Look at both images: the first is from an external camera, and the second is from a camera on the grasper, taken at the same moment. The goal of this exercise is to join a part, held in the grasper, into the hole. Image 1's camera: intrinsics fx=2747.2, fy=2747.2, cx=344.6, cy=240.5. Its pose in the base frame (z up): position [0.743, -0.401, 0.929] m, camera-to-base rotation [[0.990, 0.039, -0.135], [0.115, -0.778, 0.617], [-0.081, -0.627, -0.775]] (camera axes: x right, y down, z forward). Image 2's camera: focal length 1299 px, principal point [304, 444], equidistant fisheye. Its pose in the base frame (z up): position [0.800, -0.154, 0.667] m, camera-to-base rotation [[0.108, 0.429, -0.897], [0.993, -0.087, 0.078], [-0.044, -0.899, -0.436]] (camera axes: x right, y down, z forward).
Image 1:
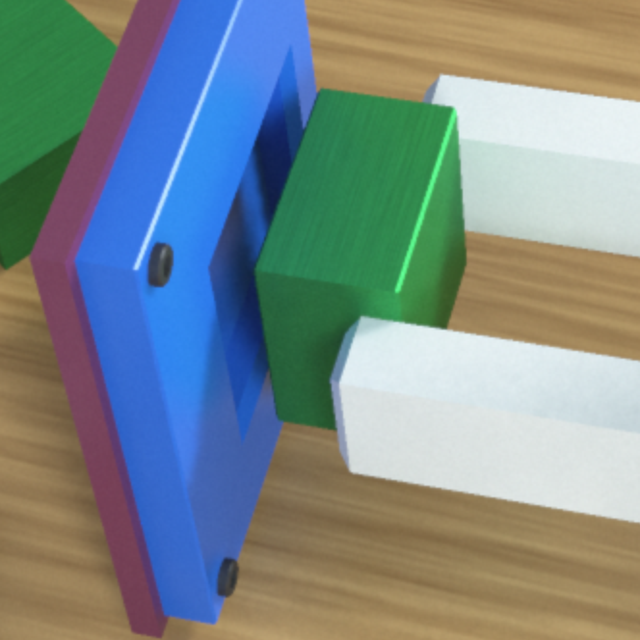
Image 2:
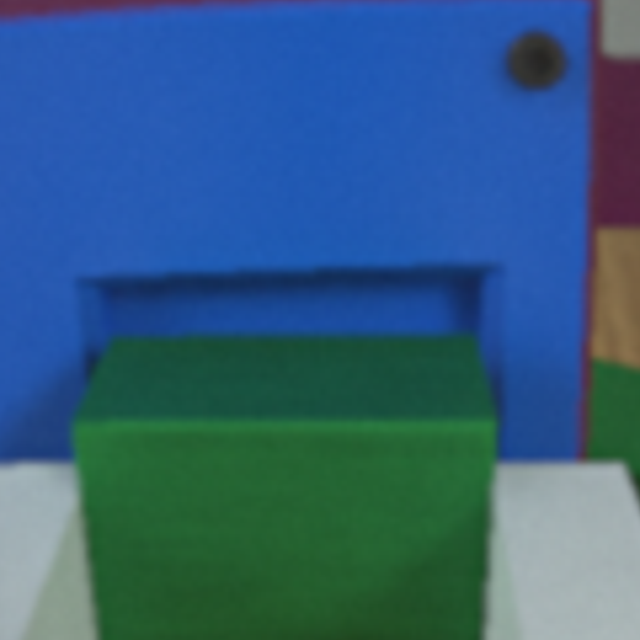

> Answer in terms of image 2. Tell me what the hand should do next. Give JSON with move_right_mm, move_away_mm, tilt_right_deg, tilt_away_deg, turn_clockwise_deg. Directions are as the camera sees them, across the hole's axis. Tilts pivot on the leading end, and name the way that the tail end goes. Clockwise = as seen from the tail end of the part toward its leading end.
{"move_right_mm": -0.2, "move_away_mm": -1.2, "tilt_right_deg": 0, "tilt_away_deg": 0, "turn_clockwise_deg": -1}
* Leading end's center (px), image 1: [296, 255]
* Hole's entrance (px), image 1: [266, 245]
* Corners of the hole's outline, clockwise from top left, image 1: [288, 61], [312, 228], [244, 427], [213, 265]
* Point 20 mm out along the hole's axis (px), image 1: [393, 265]
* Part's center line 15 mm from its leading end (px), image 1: [391, 269]
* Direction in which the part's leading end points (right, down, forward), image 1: [-0.96, -0.15, 0.22]
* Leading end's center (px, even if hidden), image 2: [297, 493]
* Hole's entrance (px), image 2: [297, 463]
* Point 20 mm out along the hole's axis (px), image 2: [289, 558]
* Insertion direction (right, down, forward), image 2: [0.03, -0.44, 0.90]
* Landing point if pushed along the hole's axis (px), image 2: [298, 473]
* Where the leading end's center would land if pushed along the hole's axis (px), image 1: [267, 250]
